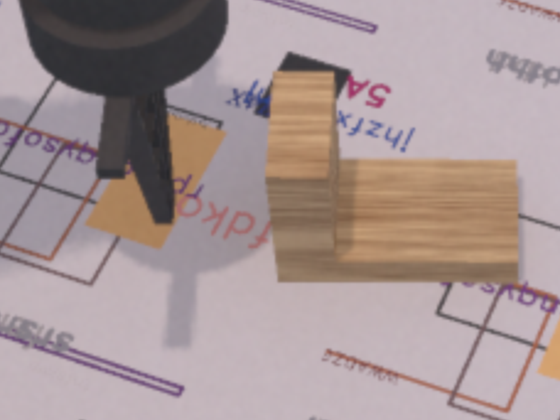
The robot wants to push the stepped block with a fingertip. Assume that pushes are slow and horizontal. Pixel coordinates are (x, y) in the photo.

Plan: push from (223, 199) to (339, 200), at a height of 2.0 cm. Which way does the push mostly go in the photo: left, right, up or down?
right

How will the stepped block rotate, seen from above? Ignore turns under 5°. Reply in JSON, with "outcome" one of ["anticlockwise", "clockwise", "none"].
{"outcome": "none"}
